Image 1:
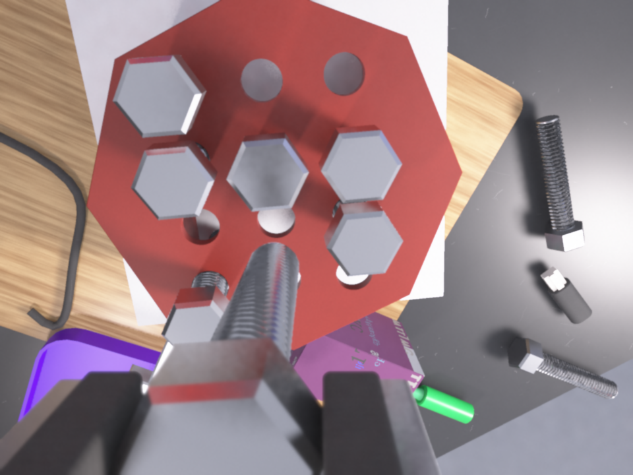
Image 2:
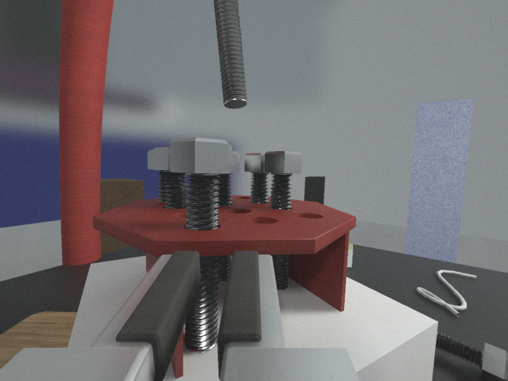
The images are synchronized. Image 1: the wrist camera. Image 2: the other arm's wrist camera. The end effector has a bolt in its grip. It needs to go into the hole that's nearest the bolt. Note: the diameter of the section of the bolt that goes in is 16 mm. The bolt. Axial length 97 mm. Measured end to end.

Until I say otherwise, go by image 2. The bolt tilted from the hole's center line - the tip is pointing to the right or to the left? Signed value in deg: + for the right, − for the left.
7

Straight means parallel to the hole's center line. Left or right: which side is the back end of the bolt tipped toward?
Left

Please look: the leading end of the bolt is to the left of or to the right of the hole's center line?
left

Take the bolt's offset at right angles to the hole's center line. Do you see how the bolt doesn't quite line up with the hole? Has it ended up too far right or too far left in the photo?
It's ended up too far left.

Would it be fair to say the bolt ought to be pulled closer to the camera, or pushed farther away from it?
pulled

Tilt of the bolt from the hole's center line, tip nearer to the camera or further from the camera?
nearer

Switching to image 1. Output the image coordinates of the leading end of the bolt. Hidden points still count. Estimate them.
(274, 266)

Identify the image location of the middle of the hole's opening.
(276, 220)

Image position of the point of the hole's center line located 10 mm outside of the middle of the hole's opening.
(276, 227)

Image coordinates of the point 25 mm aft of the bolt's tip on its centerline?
(266, 292)

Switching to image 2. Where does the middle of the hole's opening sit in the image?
(238, 210)

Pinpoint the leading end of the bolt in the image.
(235, 104)

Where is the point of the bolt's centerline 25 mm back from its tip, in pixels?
(232, 66)

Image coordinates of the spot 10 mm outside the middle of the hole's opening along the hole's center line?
(238, 195)

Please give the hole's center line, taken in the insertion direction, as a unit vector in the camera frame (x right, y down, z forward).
[-0.03, 1.00, 0.09]

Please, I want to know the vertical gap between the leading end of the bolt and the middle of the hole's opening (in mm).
68.3

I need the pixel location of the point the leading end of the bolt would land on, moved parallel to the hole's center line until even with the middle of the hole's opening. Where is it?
(233, 208)

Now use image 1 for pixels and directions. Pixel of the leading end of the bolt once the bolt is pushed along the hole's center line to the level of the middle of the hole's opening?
(275, 202)

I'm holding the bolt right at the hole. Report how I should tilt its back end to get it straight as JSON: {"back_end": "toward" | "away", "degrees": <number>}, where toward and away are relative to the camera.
{"back_end": "away", "degrees": 8}

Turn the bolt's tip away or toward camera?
toward

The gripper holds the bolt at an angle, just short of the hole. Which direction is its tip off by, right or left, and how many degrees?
Right, 4 degrees
